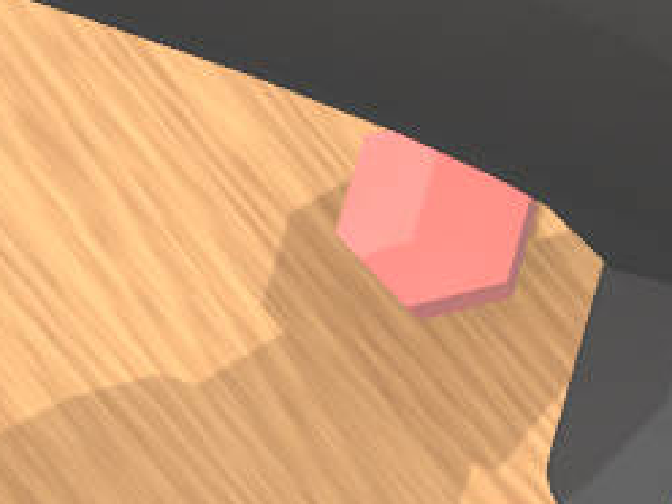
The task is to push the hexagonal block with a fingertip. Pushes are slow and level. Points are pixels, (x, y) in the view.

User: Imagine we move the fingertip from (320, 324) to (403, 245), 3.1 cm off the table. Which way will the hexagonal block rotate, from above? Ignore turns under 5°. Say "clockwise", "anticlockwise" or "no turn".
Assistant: no turn
